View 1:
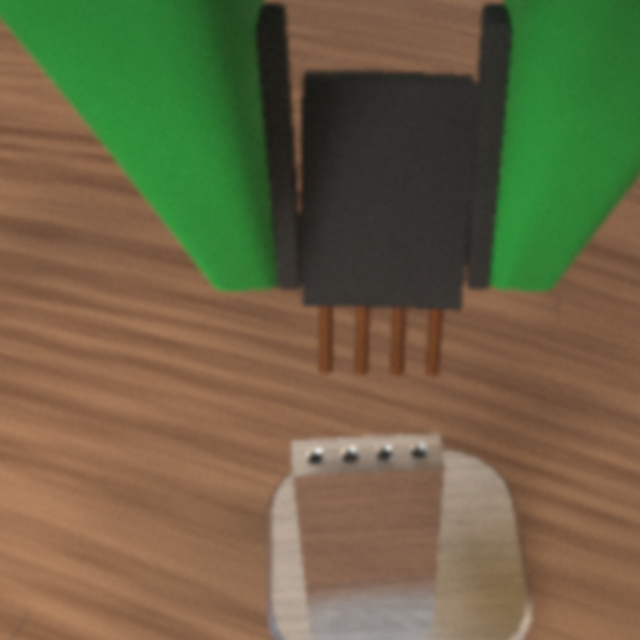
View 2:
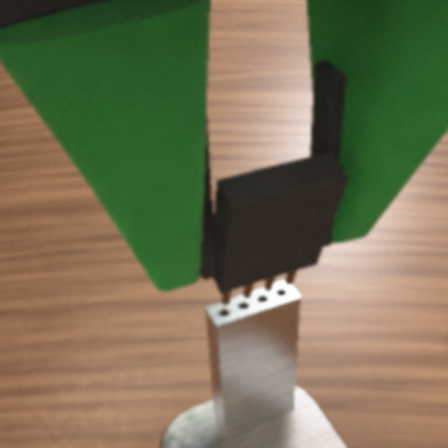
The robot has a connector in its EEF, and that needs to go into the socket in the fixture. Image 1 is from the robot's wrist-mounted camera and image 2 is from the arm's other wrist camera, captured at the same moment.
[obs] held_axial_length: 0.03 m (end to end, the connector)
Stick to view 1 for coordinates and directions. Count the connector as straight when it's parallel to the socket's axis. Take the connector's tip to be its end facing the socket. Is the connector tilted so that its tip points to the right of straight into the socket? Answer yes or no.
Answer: no
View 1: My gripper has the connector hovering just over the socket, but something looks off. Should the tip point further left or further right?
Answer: Further right.
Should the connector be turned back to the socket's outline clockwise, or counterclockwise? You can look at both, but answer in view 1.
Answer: counterclockwise
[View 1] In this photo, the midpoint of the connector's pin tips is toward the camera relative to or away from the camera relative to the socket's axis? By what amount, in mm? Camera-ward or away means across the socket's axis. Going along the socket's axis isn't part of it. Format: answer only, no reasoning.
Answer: away, 4.8 mm
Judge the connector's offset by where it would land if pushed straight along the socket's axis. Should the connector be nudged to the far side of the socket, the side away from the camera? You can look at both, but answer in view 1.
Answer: No
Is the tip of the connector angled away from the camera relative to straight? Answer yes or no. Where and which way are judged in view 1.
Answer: no
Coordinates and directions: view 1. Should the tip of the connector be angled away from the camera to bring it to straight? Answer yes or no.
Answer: yes
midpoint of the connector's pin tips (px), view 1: (379, 372)
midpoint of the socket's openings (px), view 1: (367, 454)
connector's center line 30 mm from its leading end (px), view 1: (389, 74)
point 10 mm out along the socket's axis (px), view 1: (366, 386)
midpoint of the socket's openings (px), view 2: (253, 302)
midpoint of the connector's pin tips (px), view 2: (257, 291)
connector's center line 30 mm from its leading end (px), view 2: (284, 177)
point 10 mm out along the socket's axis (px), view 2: (252, 256)
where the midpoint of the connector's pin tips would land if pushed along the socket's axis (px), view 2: (257, 322)
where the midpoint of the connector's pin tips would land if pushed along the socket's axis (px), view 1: (379, 419)
